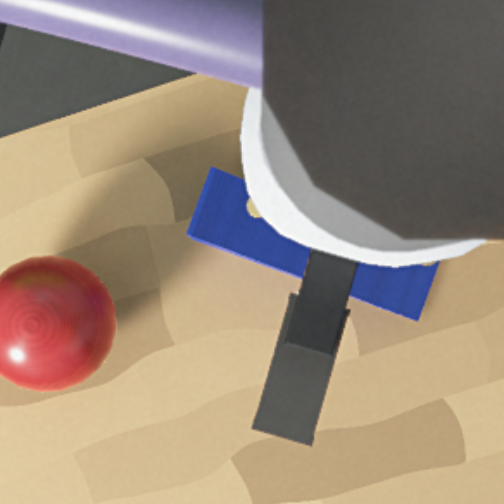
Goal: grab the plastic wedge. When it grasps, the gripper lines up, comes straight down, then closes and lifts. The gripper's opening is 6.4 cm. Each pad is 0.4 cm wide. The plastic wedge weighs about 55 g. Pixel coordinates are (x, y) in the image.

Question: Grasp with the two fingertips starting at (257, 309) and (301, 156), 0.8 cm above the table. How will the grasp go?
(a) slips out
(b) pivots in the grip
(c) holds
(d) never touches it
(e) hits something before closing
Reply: c
